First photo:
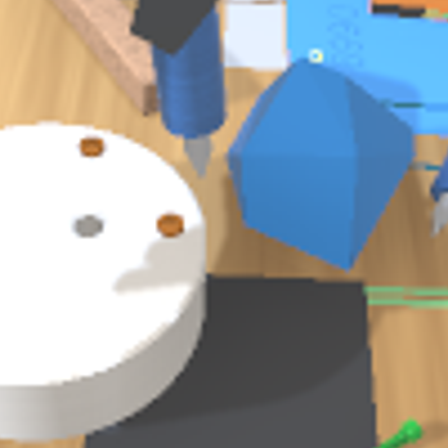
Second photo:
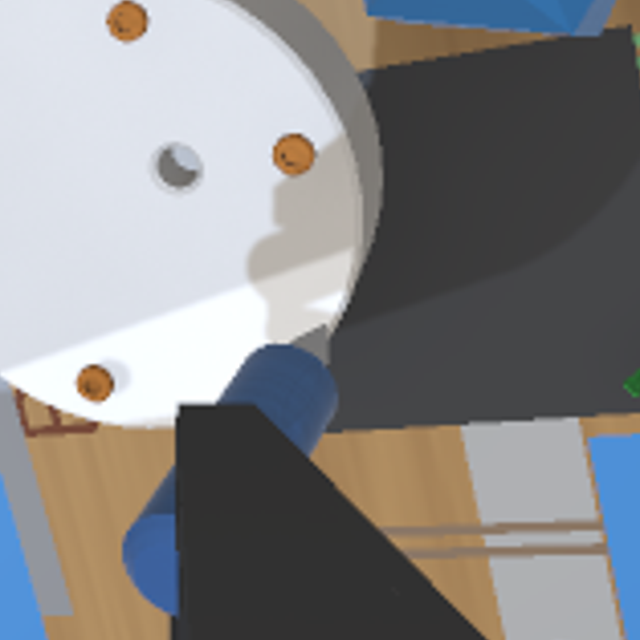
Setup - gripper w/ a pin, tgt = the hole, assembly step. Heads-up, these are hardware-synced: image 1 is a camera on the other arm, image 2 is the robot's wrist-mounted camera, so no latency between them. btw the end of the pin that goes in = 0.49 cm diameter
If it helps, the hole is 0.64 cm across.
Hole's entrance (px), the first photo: (87, 223)
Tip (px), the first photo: (201, 177)
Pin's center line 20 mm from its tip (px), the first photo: (192, 96)
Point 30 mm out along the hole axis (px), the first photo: (79, 119)
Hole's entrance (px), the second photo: (175, 169)
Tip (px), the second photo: (325, 326)
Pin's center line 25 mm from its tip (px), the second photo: (263, 429)
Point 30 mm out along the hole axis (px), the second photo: (114, 239)
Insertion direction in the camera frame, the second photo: [0.36, -0.27, 0.89]
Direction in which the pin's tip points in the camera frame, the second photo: [0.45, -0.32, 0.83]
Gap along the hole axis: 29.9 mm
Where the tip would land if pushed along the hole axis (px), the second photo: (360, 242)
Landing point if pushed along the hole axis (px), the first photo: (197, 280)
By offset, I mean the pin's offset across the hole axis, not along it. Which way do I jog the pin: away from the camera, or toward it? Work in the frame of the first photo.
away
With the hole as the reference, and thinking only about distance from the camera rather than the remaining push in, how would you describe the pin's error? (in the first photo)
Closer to the camera than the target
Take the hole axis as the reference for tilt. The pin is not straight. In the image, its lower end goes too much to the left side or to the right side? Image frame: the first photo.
right
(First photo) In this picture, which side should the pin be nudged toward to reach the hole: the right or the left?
It should be nudged toward the left.
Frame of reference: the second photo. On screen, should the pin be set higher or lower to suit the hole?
higher
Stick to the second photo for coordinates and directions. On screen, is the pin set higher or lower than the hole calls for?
lower
